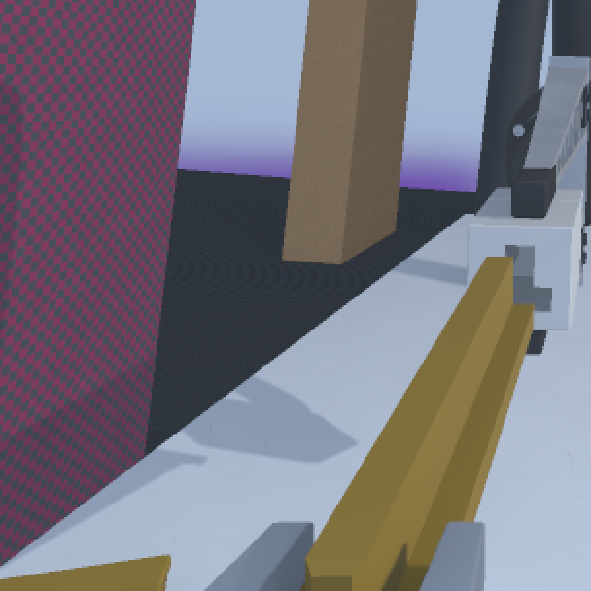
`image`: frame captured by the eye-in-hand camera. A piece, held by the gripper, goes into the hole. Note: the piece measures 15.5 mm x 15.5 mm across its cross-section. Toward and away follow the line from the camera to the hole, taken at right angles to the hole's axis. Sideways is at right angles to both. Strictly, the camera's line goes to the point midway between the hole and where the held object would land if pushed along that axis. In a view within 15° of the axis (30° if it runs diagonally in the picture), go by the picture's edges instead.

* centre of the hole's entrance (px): x=519, y=278
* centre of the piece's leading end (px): x=500, y=289
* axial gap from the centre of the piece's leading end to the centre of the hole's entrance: 23.9 mm
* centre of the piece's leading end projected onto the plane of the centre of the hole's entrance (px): x=516, y=254
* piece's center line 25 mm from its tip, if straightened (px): x=476, y=339
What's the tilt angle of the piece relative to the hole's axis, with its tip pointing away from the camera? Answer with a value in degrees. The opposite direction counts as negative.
0
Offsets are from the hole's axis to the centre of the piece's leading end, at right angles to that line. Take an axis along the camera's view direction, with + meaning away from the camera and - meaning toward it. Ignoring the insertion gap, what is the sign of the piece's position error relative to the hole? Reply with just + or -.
-
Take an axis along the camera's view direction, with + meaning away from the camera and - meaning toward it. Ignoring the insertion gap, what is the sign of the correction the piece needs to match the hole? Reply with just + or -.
+
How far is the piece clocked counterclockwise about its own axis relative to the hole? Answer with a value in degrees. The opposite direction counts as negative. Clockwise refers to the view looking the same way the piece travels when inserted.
1
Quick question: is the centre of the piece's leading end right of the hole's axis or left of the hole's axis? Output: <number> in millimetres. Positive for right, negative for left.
-3.0
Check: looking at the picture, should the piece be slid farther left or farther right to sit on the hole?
Farther right
